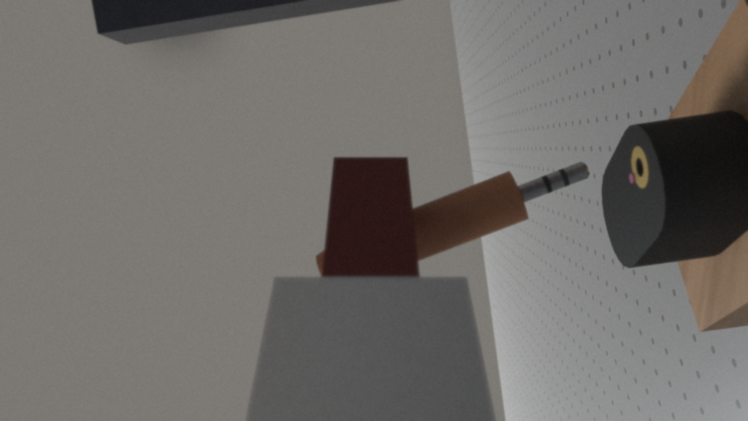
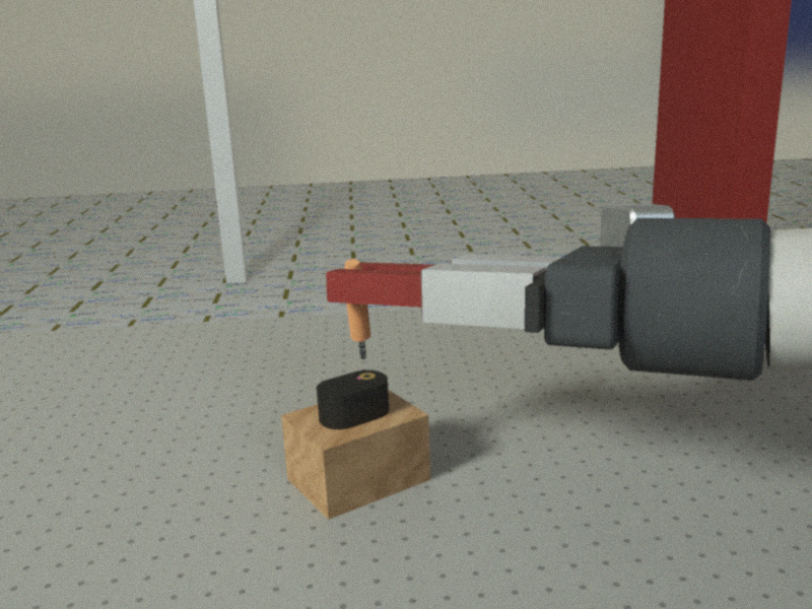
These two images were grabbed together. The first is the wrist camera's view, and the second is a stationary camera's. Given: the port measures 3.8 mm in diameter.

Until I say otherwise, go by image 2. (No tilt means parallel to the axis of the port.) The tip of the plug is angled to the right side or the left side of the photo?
It is angled to the right side.
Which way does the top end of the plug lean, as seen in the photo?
Left
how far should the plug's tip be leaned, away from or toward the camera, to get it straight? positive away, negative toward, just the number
-13.3°
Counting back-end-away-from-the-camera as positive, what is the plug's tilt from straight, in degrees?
-13.3 degrees
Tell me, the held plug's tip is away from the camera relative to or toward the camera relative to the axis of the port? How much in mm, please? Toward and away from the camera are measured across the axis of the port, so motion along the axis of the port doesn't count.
away, 1.1 mm
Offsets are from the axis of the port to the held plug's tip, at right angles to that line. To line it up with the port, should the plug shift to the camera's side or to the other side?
the camera's side
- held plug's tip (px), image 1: (586, 168)
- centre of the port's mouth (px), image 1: (639, 167)
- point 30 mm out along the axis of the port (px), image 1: (484, 190)
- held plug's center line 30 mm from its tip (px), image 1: (442, 224)
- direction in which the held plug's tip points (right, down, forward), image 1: [0.93, -0.36, -0.11]
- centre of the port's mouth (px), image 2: (367, 376)
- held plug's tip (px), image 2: (363, 358)
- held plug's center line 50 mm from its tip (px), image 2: (353, 273)
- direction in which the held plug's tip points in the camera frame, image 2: [0.07, 0.84, 0.53]
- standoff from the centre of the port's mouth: 9.6 mm
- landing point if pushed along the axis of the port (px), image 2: (364, 375)
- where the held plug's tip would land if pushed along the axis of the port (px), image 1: (636, 161)
